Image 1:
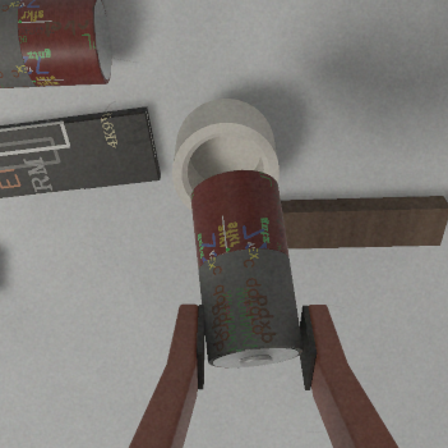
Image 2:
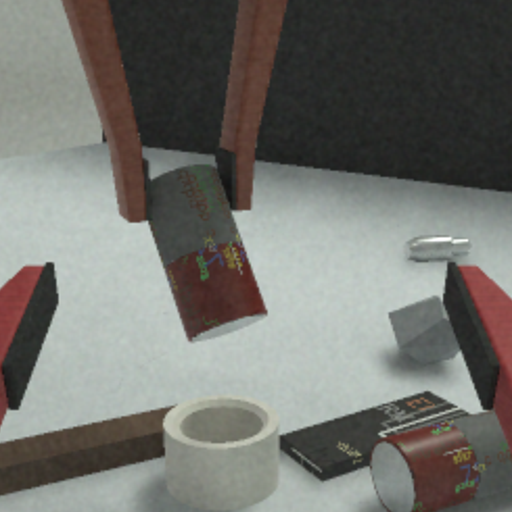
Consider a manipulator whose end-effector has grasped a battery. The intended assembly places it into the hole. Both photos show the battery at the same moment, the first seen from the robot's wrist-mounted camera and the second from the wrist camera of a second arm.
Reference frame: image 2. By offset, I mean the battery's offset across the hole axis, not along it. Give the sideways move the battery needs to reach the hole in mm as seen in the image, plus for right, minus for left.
-3.1 mm
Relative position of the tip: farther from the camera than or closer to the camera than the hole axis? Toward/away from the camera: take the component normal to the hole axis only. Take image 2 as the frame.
Closer
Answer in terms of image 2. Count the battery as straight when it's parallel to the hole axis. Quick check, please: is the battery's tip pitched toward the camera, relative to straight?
Yes
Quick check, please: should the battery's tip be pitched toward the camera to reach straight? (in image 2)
No
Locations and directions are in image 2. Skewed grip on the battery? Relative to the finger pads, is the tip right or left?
Right
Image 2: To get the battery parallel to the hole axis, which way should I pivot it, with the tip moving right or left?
Left
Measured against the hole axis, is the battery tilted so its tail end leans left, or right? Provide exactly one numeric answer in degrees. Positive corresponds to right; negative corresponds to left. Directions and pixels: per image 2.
-17
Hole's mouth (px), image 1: (225, 175)
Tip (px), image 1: (234, 192)
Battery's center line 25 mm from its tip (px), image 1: (244, 272)
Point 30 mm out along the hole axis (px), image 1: (226, 219)
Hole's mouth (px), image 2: (221, 419)
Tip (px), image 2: (228, 328)
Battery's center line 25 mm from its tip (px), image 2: (202, 253)
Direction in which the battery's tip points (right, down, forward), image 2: [0.33, 0.93, -0.19]
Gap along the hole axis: 38.1 mm
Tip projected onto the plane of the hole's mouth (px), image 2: (231, 439)
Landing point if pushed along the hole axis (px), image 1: (232, 138)
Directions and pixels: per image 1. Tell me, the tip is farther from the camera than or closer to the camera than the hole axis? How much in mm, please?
13.7 mm closer
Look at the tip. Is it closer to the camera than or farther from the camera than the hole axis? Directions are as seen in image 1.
Closer
